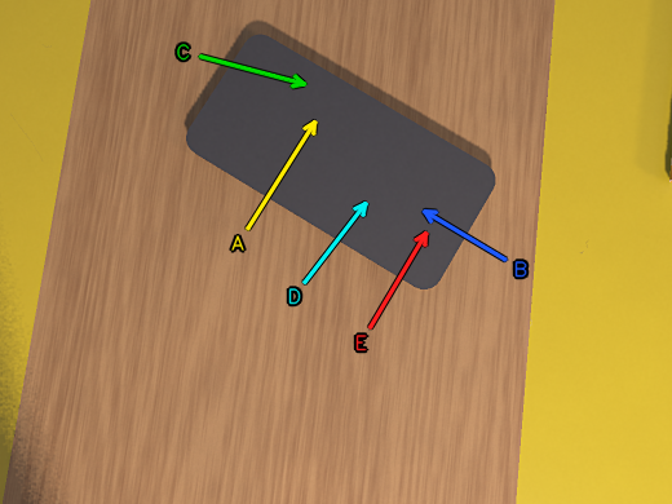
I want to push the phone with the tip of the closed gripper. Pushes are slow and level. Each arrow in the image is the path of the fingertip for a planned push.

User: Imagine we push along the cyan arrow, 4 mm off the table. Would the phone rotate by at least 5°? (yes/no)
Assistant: yes
